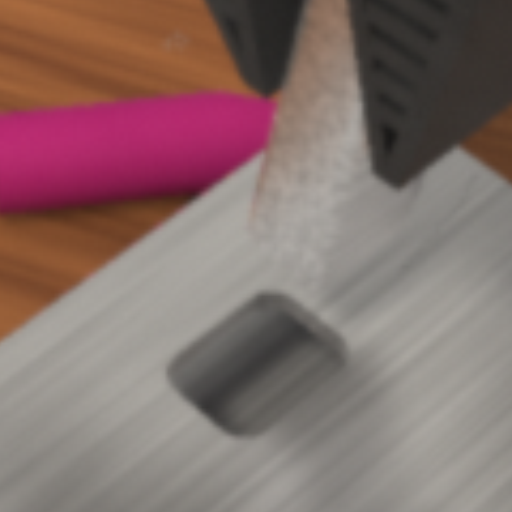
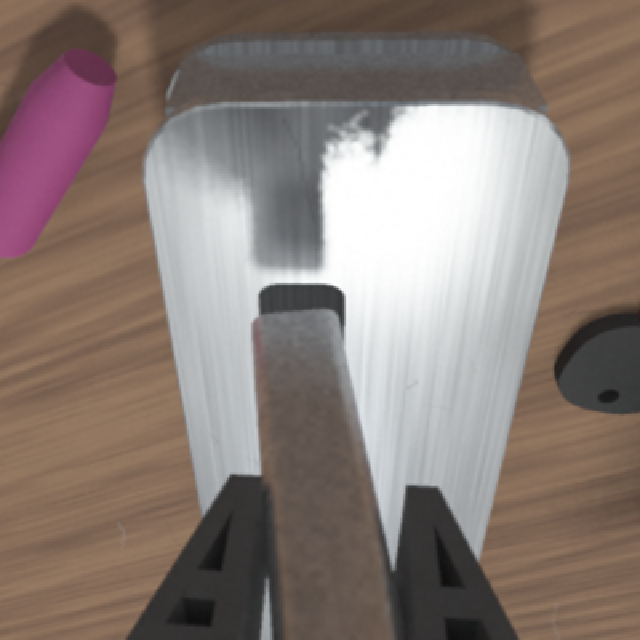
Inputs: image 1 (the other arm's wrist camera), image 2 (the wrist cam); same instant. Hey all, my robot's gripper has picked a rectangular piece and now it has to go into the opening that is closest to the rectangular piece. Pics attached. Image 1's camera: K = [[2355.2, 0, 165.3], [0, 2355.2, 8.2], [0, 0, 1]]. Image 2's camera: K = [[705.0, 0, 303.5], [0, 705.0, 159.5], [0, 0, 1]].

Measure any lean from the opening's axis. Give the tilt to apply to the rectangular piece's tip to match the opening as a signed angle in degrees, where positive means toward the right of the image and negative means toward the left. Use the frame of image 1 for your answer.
+7°
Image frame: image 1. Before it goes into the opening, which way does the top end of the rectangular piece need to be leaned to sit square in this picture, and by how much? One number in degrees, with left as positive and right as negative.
7°
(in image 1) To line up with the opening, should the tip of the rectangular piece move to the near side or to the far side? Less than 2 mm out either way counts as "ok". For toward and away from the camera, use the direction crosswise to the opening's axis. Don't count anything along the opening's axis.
near side
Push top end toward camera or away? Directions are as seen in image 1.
away
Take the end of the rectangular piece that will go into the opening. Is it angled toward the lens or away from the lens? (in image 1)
Away from the lens
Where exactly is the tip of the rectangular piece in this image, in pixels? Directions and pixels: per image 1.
(327, 222)
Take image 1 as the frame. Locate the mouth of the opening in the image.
(258, 362)
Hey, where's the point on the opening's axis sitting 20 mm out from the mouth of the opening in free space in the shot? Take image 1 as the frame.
(268, 225)
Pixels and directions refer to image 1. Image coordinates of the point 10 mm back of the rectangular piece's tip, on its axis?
(347, 157)
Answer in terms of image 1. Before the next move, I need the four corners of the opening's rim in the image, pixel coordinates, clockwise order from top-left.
(153, 372), (272, 281), (362, 352), (244, 449)
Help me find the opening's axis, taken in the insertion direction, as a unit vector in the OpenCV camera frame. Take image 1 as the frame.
[-0.02, 0.72, 0.70]
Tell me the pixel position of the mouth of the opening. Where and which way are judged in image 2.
(302, 325)
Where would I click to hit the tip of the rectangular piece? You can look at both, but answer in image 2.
(295, 355)
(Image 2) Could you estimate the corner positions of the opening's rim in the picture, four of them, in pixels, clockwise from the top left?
(256, 283), (346, 283), (344, 364), (262, 364)
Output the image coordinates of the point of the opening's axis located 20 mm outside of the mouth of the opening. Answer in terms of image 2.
(299, 454)
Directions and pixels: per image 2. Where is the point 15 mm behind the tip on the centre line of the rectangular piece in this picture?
(311, 469)
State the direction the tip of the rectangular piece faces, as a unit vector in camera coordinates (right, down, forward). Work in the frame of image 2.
[-0.11, -0.52, 0.84]
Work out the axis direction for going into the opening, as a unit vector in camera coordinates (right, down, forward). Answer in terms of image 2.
[0.02, -0.56, 0.83]
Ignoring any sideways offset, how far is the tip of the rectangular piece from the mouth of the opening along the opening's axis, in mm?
13 mm
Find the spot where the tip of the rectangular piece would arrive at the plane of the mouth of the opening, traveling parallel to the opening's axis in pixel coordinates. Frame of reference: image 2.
(297, 279)
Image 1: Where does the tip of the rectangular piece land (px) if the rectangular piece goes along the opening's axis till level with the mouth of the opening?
(319, 310)
